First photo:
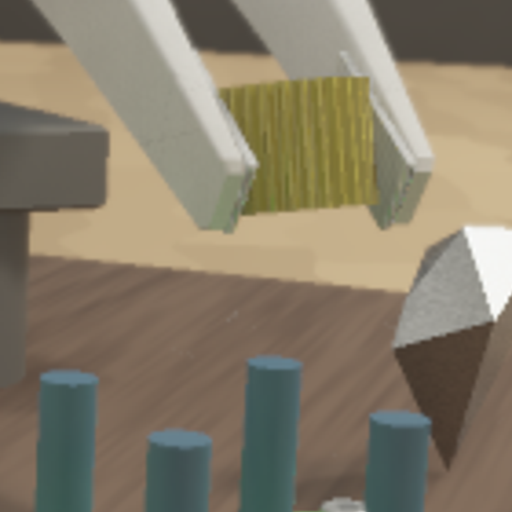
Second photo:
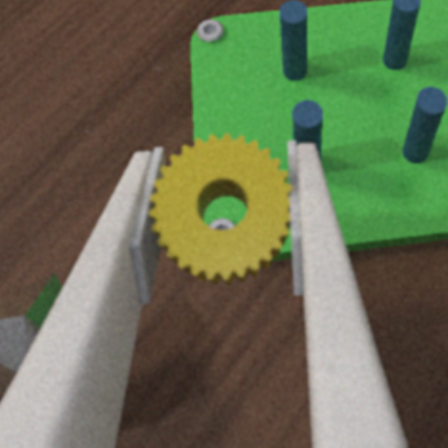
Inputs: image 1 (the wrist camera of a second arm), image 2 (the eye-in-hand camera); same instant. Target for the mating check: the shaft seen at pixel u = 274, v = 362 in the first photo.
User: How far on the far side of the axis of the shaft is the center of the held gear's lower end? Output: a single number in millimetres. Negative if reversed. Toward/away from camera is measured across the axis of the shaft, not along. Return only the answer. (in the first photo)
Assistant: 30.3
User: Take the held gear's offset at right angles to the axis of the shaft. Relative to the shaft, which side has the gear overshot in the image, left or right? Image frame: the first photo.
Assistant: Right
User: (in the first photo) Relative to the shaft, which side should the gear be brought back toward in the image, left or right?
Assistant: Left
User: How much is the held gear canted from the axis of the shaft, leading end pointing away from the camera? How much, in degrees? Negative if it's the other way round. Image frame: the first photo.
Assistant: -9
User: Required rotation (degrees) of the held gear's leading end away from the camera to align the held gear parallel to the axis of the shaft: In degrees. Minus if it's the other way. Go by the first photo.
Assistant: 9
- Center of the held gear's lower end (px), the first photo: [296, 211]
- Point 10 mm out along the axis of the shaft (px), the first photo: [280, 278]
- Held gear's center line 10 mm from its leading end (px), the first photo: [289, 133]
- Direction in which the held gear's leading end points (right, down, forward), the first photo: [0.09, 0.99, 0.06]
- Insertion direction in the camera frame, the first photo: [-0.05, 0.98, 0.21]
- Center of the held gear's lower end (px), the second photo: [226, 219]
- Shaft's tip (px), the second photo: [307, 113]
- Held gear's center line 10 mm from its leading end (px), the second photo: [224, 210]
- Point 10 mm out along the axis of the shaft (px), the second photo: [307, 89]
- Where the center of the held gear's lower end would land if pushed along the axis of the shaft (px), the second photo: [233, 242]
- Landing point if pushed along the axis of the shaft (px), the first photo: [290, 311]
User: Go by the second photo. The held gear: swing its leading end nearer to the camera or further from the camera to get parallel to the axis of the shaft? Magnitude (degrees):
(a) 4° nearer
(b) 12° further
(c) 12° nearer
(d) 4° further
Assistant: c
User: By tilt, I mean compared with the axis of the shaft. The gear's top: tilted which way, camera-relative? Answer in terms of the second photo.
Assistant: Toward the camera.
